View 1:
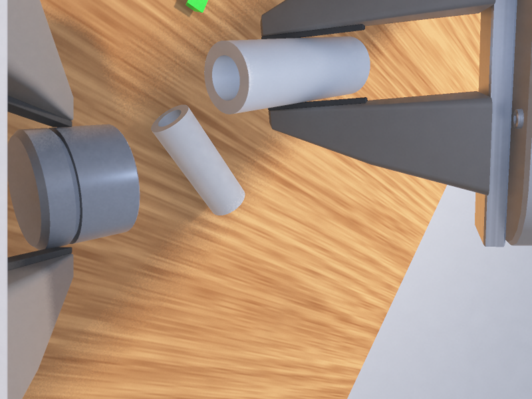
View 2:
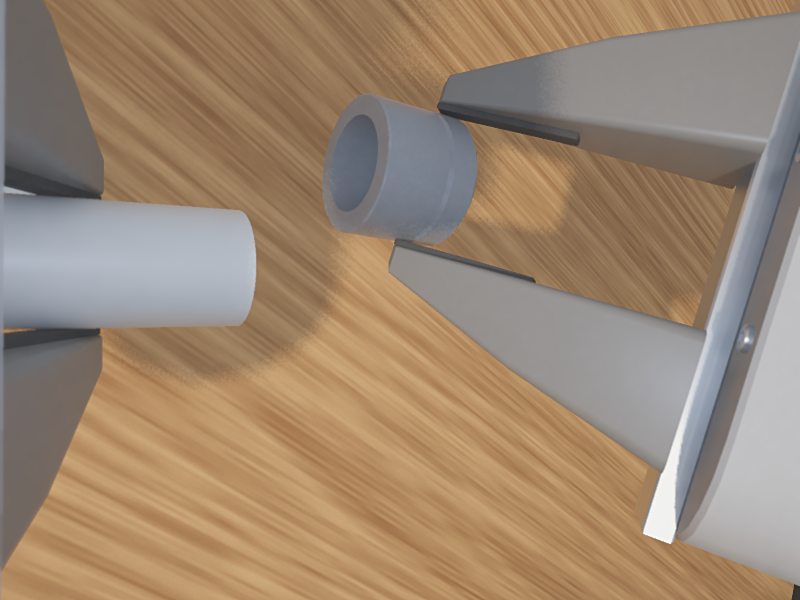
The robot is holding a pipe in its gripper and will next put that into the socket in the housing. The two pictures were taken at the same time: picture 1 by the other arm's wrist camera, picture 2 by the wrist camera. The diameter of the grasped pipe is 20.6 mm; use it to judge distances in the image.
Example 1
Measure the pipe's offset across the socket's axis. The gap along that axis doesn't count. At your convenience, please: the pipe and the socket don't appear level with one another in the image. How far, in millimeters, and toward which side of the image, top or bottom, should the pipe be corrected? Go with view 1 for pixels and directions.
Toward the bottom, 26.0 mm
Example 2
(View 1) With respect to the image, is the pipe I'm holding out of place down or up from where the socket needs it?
up
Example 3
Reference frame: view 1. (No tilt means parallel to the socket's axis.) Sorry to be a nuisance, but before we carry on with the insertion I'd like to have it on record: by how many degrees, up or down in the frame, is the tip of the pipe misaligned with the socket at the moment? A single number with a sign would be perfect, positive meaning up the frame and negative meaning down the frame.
-5.0°
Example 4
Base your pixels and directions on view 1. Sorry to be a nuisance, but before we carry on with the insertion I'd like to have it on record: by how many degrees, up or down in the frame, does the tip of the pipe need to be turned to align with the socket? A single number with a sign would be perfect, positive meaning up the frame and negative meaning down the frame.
+5.0°
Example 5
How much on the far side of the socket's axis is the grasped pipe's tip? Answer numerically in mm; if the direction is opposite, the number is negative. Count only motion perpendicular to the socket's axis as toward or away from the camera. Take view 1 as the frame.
-16.9
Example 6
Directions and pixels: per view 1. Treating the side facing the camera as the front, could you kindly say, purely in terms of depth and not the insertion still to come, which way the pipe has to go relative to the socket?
Toward the back
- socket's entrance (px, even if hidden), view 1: [115, 178]
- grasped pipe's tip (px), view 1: [225, 78]
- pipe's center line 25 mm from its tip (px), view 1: [286, 72]
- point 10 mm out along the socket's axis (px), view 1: [147, 174]
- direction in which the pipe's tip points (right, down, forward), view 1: [-0.73, 0.25, -0.64]
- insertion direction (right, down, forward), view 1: [-0.75, 0.16, -0.65]
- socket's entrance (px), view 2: [352, 163]
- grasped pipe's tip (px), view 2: [236, 268]
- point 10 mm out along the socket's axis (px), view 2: [311, 154]
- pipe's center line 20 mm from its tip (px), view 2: [116, 264]
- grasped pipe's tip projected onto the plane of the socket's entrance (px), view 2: [377, 285]
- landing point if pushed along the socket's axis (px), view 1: [130, 77]
